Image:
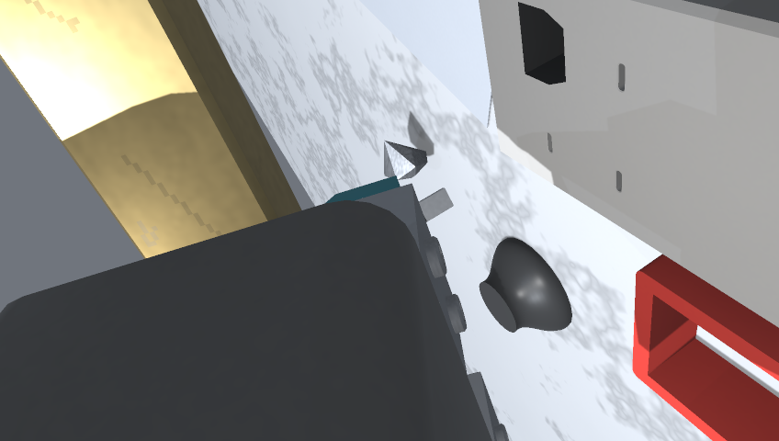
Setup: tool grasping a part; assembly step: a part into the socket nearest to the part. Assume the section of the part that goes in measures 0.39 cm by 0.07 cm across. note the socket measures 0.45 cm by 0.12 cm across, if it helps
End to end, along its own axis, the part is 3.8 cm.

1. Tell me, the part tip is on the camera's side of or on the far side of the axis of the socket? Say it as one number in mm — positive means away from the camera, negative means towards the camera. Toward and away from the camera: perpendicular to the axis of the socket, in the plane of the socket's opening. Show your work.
Leading end at (448, 196), socket at (549, 143)
Gap along the axis ≈ 23.9 mm
Pushed straight in, it lands at (549, 137)
Its miss has a component of 2.8 px towards the camera
Scale that way ≈ 2.78 px/mm
Offset = 2.8 / 2.78 = 1.0 mm
Answer: -1.0
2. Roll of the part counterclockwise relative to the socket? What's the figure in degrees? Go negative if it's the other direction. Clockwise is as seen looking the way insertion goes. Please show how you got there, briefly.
Across its leading end, its midline runs from (443, 187) to (453, 206)
Matched to the socket, that would run from (446, 188) to (450, 204)
So it's rolled about 33° counterclockwise
Answer: +33
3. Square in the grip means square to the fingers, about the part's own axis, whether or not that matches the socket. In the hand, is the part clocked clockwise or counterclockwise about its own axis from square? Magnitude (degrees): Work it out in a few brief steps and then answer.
Across its leading end, its midline runs from (443, 187) to (453, 206)
Square in the fingers, that would run from (445, 187) to (451, 205)
So it's rolled about 24° counterclockwise
Answer: Counterclockwise, 24 degrees
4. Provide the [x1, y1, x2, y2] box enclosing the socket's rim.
[546, 133, 551, 152]
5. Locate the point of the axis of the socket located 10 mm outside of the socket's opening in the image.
(508, 167)
